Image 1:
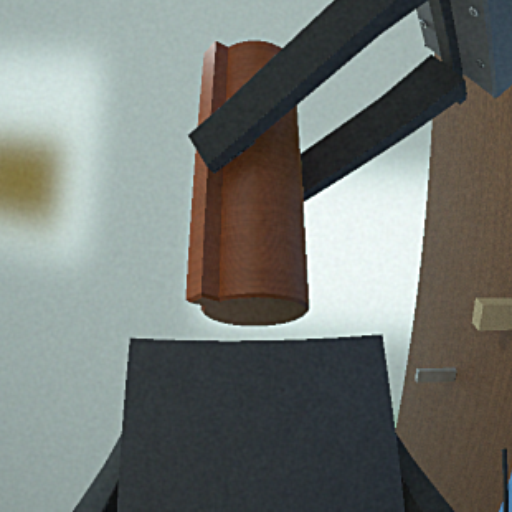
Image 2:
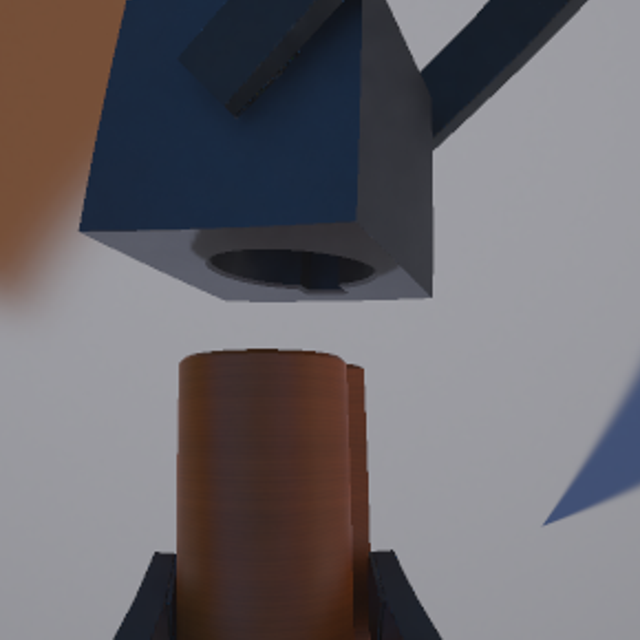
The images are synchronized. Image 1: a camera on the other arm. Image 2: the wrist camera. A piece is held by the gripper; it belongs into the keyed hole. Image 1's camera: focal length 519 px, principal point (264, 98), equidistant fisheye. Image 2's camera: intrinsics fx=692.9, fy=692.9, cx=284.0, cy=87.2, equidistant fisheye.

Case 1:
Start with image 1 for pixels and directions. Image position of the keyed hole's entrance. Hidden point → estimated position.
(257, 366)
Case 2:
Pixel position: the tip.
(255, 313)
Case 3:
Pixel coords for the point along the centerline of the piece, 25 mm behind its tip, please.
(254, 253)
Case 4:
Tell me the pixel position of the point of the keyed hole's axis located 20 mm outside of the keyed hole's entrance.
(256, 314)
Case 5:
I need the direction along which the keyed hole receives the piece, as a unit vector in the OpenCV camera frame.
[0.03, 0.70, -0.72]
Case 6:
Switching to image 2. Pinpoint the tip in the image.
(262, 361)
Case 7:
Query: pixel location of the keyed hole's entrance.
(291, 271)
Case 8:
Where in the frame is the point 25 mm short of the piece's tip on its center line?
(263, 461)
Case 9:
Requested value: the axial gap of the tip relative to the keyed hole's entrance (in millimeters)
23
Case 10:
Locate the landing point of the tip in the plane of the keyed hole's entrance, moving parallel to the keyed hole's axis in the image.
(270, 272)
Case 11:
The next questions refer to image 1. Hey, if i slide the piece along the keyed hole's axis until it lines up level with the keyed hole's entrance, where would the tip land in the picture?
(256, 370)
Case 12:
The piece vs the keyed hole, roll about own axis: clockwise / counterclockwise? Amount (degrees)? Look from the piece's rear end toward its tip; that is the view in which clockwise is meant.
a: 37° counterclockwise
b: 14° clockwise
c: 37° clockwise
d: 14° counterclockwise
a
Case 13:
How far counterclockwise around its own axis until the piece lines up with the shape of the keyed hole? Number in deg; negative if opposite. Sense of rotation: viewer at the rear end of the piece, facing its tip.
-37
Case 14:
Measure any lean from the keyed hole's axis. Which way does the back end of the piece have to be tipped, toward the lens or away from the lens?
Away from the lens
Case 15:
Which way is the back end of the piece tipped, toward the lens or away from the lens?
Toward the lens
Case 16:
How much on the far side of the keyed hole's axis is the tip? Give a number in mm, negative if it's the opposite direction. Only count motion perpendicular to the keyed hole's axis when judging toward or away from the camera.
6
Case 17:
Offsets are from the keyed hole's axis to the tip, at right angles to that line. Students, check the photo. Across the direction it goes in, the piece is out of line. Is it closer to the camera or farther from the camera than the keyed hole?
Farther
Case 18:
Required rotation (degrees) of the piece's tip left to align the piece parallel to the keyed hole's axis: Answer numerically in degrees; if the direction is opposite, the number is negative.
-1
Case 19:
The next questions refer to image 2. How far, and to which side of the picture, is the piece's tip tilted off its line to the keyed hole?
5° to the left
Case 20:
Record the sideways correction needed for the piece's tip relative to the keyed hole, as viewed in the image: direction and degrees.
Right, 5°
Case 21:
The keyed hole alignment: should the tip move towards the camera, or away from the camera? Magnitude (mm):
3 mm towards
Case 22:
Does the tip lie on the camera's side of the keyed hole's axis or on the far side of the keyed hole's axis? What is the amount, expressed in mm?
3 mm to the far side
